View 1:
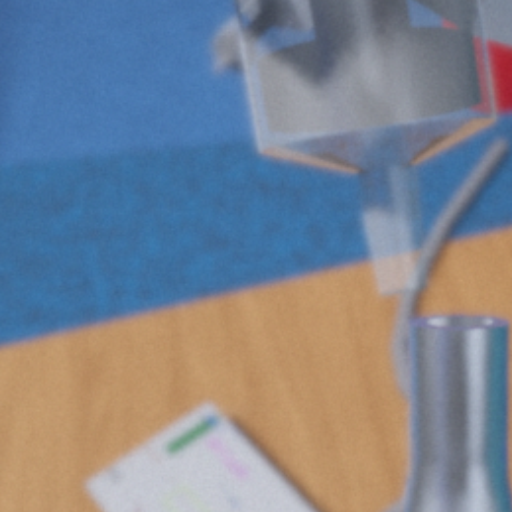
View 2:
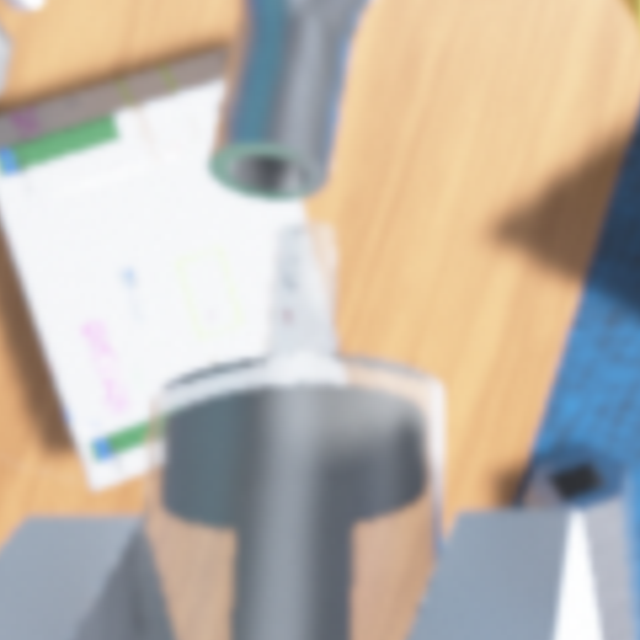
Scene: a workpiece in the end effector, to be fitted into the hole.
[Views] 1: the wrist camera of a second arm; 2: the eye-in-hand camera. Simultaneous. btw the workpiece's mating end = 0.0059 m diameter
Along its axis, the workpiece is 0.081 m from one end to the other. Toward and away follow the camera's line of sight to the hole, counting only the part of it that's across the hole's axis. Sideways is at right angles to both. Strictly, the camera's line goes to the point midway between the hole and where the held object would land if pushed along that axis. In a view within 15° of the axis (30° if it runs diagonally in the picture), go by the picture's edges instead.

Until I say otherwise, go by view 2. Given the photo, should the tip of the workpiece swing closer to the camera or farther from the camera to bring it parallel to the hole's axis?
farther

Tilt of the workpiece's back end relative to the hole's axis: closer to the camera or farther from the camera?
farther

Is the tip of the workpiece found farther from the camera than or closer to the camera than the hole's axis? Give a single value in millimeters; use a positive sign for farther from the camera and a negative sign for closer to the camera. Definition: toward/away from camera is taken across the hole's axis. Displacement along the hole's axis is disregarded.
4.3

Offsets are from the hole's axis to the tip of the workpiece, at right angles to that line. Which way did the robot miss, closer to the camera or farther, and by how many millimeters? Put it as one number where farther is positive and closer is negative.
+4.3 mm

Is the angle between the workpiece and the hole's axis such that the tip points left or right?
left

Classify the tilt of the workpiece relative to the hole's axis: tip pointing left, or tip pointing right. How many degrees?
left, 8 degrees
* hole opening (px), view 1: [458, 321]
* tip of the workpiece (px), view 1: [404, 290]
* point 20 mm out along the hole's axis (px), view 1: [459, 107]
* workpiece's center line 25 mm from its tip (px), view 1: [362, 27]
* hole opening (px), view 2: [268, 173]
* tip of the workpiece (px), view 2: [304, 232]
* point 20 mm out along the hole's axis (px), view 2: [224, 396]
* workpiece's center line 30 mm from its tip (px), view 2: [292, 587]
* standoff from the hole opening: 2.7 mm
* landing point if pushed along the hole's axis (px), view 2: [309, 204]
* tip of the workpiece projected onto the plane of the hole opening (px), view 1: [404, 318]
